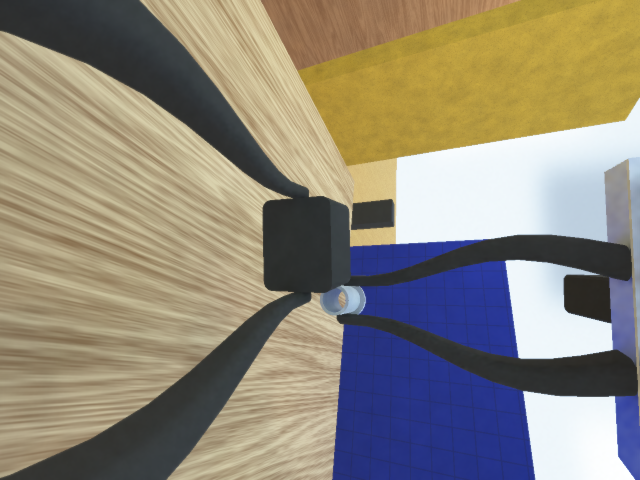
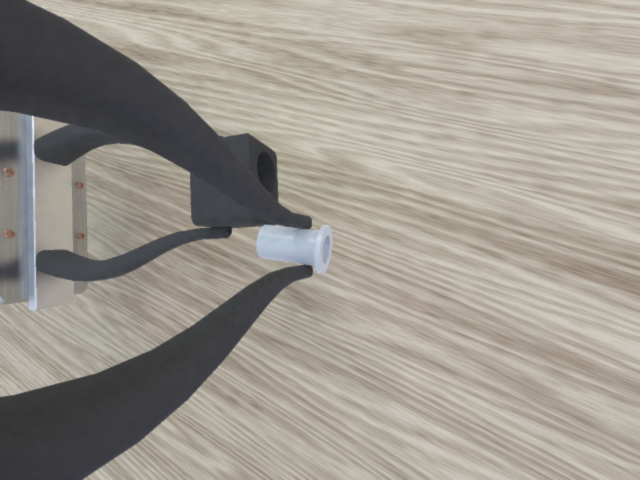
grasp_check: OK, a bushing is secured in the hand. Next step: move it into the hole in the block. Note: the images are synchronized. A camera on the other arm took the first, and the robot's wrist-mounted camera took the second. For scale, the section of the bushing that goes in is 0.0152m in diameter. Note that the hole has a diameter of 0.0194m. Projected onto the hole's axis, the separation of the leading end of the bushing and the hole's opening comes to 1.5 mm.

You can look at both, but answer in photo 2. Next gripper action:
Tilt the bushing's rear end 9 deg up in the image, pivoting on its tip. Shift the bushing 31.6 mm up in the image and 13.3 mm farther from the camera. Then push it straight in.
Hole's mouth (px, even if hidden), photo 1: [316, 233]
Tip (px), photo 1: [334, 299]
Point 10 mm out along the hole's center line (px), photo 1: [323, 234]
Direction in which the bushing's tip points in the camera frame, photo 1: [-0.34, -0.17, -0.93]
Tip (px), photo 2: [264, 241]
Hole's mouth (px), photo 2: [266, 172]
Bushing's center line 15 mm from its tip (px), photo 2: [295, 245]
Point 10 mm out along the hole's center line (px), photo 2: [286, 169]
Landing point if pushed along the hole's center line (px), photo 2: [261, 241]
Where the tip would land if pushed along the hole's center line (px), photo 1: [333, 300]

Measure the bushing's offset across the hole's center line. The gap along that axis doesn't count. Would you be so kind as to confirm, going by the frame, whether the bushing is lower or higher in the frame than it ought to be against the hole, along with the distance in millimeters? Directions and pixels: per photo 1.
Lower, 34.3 mm

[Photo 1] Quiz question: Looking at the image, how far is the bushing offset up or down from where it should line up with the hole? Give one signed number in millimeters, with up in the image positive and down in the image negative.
-34.3 mm

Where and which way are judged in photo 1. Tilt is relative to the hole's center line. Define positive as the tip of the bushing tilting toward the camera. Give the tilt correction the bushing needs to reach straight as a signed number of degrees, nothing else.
-3
